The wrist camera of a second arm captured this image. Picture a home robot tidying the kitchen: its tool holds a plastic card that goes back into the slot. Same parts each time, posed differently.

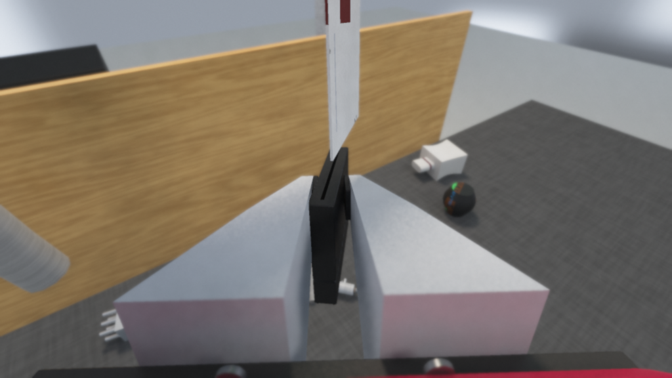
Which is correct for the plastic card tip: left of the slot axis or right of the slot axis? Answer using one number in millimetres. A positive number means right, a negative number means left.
+6.8
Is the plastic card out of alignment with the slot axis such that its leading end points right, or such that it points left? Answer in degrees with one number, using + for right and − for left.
0
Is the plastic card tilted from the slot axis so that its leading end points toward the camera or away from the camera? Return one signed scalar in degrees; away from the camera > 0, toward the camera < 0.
+2
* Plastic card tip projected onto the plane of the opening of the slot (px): (347, 170)
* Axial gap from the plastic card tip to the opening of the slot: 16.4 mm

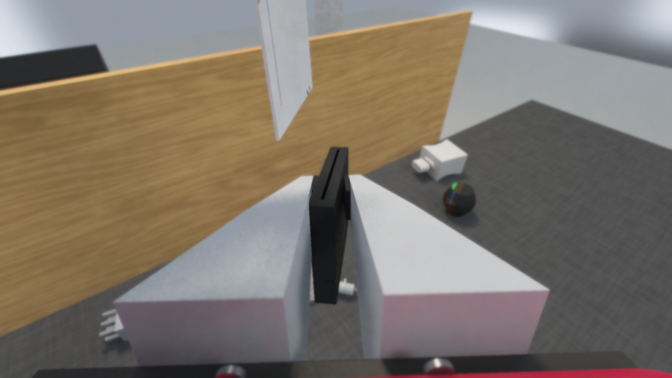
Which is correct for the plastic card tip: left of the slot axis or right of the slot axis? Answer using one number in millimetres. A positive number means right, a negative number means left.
-12.2
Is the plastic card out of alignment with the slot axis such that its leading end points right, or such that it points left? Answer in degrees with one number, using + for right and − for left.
+1
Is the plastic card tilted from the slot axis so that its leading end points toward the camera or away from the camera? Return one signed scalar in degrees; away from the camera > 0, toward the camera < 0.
+7
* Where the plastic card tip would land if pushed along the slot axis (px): (303, 183)
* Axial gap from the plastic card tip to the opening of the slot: 30.2 mm

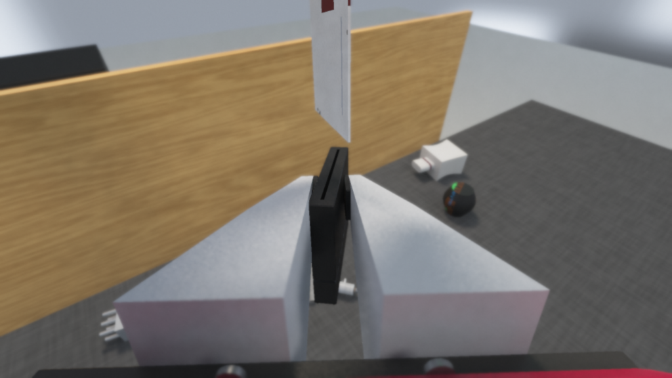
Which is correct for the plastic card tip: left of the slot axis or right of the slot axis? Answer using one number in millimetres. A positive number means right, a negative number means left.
-0.3
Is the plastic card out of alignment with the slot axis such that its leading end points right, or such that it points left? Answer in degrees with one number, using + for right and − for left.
0
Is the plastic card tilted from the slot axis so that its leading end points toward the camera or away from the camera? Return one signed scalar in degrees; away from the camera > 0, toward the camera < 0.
0
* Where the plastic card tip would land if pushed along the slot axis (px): (330, 166)
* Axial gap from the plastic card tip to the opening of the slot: 20.1 mm

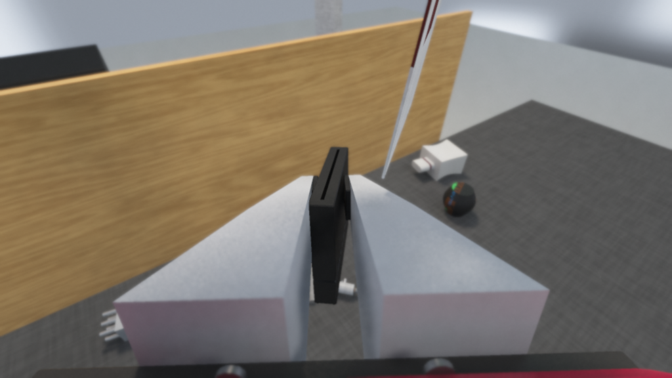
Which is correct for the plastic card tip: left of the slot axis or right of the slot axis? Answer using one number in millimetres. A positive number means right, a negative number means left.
+28.3
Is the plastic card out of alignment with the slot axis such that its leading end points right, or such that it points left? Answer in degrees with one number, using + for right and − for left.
-7
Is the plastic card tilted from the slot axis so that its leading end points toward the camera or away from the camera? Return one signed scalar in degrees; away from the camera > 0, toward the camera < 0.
+19
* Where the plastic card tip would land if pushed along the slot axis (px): (395, 170)
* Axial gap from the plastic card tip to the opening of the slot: 15.3 mm

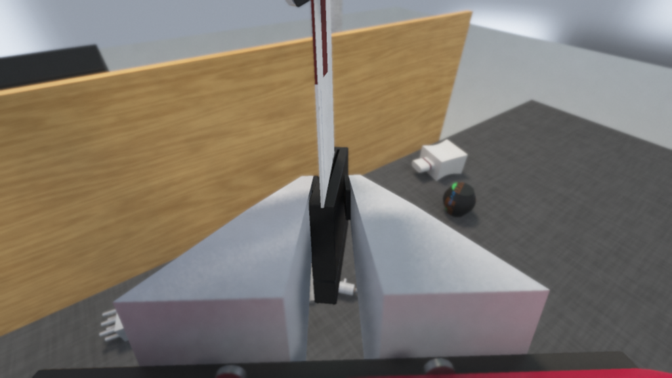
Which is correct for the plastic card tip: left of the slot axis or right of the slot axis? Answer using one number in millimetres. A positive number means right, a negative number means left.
-1.4
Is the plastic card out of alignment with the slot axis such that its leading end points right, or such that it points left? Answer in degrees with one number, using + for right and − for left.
0
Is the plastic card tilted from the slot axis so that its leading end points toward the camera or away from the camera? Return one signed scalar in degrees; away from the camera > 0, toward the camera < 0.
0
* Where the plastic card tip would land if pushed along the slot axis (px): (328, 176)
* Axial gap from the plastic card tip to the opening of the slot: 0.1 mm

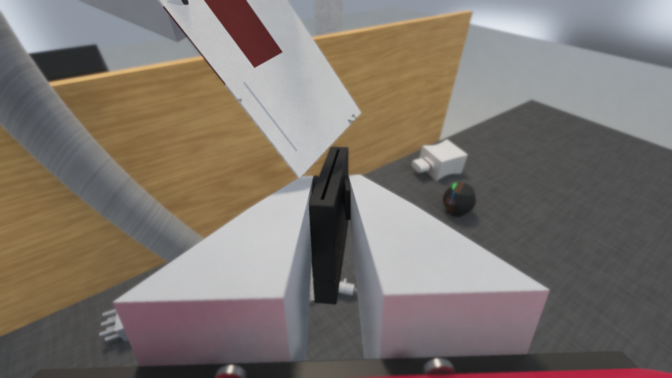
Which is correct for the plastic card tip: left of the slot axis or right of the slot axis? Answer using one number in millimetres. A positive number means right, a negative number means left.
+1.3
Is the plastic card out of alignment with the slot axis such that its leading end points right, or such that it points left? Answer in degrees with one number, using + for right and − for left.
+34
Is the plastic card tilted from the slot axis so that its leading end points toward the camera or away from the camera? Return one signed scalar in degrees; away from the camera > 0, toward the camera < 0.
-6
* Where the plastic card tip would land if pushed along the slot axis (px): (334, 167)
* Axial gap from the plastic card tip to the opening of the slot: 12.3 mm

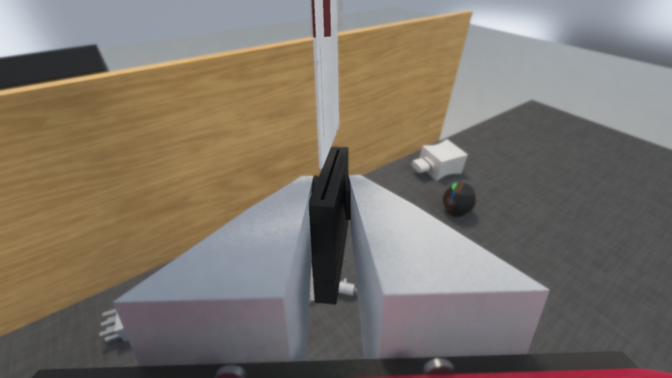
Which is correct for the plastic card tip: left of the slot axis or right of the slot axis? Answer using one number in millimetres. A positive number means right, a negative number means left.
0.0
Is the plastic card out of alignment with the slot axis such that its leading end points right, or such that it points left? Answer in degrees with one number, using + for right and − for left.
0
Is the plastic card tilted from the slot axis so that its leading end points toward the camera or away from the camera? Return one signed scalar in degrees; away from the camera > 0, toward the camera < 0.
0
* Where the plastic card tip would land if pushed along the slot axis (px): (331, 170)
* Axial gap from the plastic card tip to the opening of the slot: 12.1 mm

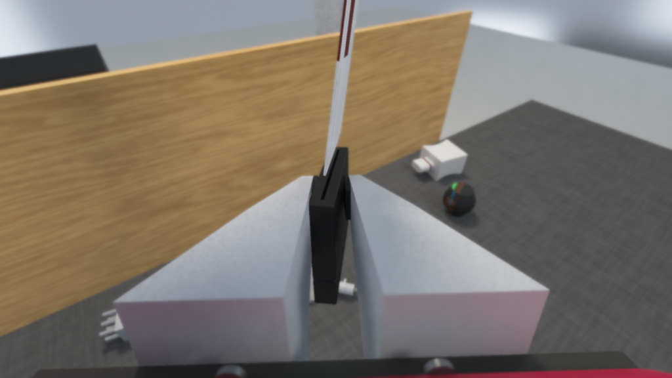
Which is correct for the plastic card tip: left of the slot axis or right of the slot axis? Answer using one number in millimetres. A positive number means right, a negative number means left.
+0.9
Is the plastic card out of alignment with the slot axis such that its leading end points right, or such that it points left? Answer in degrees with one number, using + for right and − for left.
-8
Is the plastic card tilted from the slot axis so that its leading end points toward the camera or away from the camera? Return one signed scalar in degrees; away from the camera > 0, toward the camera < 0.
+1
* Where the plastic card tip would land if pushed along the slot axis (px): (333, 162)
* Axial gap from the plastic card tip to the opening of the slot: 5.5 mm
